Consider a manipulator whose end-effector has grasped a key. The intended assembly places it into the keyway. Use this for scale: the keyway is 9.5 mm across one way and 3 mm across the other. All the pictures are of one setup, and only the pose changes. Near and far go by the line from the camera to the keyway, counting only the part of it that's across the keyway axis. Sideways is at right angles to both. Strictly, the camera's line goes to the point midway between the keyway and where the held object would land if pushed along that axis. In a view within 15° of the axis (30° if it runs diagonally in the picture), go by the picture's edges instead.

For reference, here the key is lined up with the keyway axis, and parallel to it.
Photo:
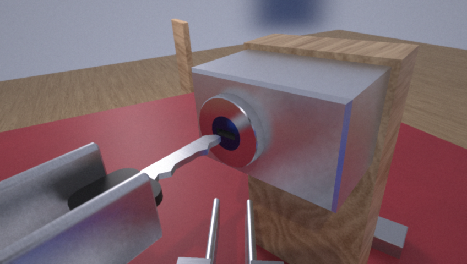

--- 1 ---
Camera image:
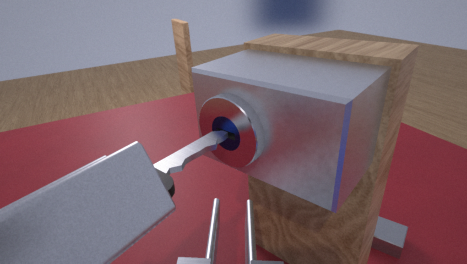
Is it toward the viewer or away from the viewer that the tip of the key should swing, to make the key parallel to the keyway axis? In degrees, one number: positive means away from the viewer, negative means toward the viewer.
0
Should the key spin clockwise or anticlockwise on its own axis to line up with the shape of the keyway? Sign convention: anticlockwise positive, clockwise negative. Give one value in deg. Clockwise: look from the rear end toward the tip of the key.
0
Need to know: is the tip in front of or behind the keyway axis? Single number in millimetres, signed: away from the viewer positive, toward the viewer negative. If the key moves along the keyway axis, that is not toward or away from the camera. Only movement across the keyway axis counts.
-0.1

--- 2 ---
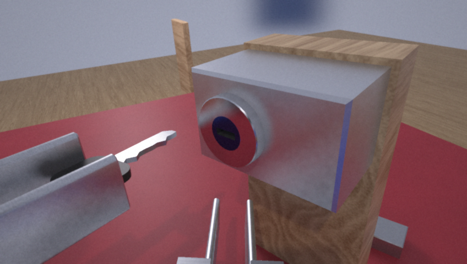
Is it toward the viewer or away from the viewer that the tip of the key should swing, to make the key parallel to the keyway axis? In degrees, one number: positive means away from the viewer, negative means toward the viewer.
-10
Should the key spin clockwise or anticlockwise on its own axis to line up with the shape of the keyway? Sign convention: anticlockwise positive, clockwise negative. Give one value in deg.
-1
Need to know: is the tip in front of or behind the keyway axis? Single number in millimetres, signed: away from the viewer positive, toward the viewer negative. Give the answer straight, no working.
+30.5

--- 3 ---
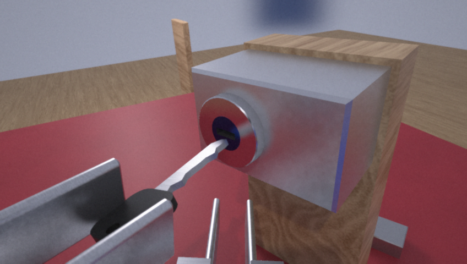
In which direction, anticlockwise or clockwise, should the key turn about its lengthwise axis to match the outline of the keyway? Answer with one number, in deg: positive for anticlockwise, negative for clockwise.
-19
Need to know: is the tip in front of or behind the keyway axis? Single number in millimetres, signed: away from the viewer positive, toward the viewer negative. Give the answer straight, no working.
-0.8

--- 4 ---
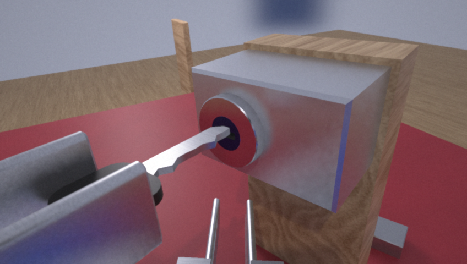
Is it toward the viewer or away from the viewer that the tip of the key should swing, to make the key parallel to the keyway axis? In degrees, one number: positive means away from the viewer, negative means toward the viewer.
0
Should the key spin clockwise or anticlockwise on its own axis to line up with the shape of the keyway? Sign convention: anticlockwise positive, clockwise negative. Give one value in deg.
-2
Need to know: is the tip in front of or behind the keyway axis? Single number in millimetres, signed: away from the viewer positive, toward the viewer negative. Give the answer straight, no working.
-13.4

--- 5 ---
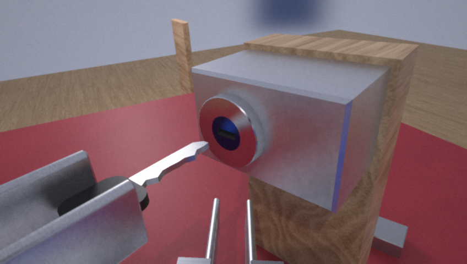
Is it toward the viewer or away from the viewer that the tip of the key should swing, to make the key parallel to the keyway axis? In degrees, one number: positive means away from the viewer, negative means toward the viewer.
0
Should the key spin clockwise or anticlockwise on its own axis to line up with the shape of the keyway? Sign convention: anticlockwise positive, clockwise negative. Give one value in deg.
-4
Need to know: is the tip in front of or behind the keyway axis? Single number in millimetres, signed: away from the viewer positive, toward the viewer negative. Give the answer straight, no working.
+6.0

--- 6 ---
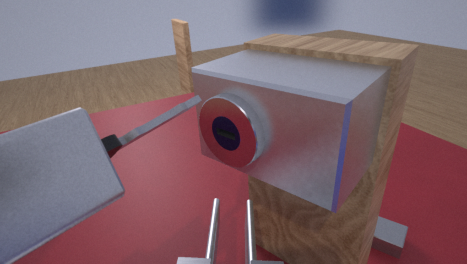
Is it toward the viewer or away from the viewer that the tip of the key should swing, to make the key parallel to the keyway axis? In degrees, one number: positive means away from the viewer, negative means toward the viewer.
+3
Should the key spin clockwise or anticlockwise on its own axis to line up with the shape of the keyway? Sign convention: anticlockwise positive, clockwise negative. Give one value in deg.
-37
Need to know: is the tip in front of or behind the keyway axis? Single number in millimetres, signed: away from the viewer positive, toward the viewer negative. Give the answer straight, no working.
-9.3

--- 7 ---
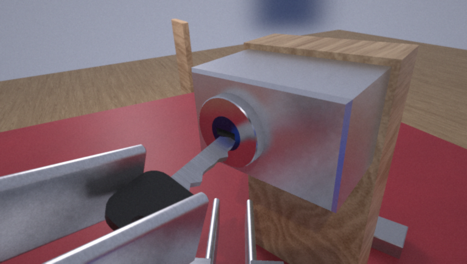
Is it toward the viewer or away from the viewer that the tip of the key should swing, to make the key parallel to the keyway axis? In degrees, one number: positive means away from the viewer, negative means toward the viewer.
-9
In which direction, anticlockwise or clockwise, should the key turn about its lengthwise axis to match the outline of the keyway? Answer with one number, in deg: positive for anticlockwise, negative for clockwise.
+26
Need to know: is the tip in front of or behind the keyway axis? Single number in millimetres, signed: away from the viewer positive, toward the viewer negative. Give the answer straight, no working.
-1.3
